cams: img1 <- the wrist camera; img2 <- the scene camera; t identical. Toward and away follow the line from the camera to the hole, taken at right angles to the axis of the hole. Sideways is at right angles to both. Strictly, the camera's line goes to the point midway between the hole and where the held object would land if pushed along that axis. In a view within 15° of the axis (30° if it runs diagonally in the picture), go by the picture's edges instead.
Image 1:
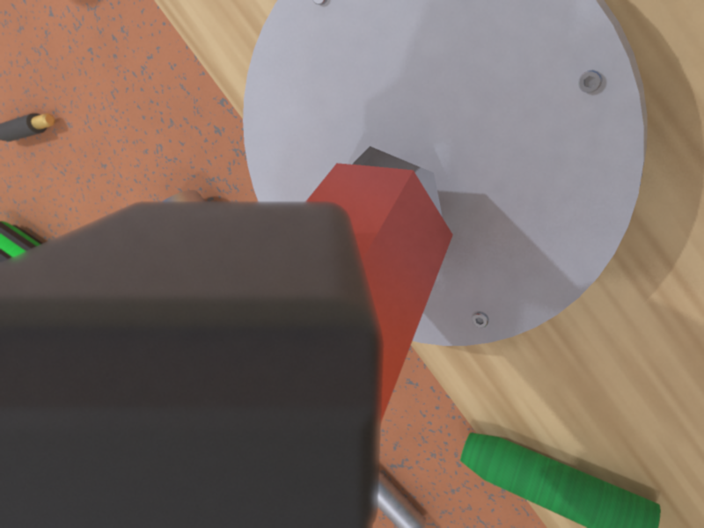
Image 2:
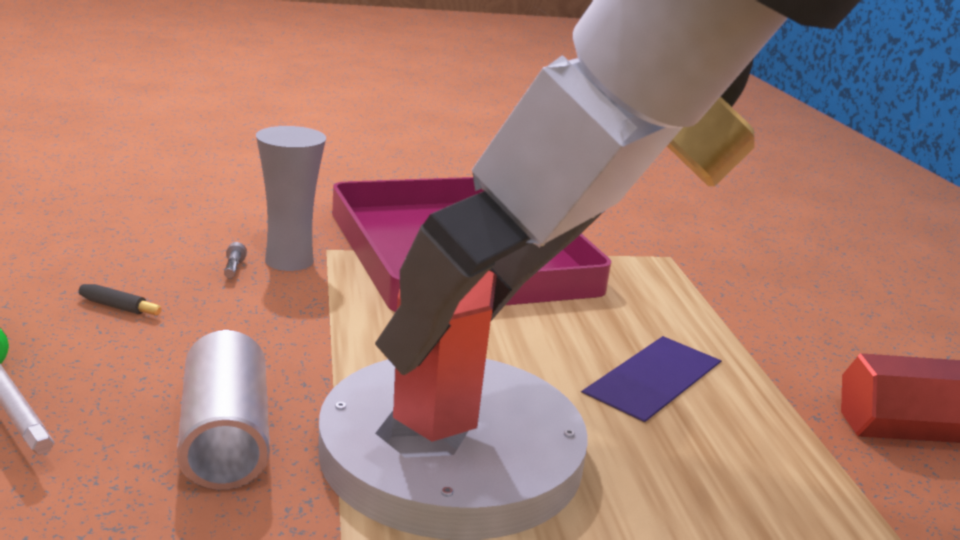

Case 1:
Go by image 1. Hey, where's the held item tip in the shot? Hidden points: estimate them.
(379, 222)

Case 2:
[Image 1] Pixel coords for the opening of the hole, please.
(385, 213)

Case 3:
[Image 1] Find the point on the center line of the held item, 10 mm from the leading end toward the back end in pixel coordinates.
(367, 244)

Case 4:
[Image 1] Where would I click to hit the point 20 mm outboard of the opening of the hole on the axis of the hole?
(350, 238)

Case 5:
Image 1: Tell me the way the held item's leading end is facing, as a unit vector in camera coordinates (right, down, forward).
[0.36, -0.61, 0.71]

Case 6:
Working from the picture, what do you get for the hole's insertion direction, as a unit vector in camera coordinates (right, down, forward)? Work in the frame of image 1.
[0.49, -0.39, 0.77]

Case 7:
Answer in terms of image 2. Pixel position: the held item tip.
(438, 406)

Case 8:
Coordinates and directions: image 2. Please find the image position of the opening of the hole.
(422, 431)

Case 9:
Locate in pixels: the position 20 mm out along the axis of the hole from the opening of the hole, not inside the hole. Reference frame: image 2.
(426, 389)

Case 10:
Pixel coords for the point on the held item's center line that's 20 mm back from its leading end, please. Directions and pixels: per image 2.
(440, 372)

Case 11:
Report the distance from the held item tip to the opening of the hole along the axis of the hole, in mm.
13

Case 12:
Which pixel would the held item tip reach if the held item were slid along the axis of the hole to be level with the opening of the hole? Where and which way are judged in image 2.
(435, 432)

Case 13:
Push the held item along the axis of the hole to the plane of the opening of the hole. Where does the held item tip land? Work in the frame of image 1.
(400, 207)

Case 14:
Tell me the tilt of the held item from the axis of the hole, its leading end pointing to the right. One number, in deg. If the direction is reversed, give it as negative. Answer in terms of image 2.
0

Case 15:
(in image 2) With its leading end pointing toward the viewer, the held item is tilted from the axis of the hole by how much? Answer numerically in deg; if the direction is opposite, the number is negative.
-15

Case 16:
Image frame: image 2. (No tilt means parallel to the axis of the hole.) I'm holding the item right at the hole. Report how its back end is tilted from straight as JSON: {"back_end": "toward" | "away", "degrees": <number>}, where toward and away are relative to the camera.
{"back_end": "toward", "degrees": 15}

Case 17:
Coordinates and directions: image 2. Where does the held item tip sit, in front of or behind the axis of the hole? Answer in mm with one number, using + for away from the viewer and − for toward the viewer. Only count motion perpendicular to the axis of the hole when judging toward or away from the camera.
0

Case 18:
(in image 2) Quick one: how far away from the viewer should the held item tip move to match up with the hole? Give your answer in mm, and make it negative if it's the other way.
0

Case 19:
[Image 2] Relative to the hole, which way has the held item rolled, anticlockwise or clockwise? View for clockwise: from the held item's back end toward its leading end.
anticlockwise

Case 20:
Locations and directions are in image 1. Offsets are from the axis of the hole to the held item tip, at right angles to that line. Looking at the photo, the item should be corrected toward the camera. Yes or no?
No

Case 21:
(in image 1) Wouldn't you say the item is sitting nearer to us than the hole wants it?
Yes
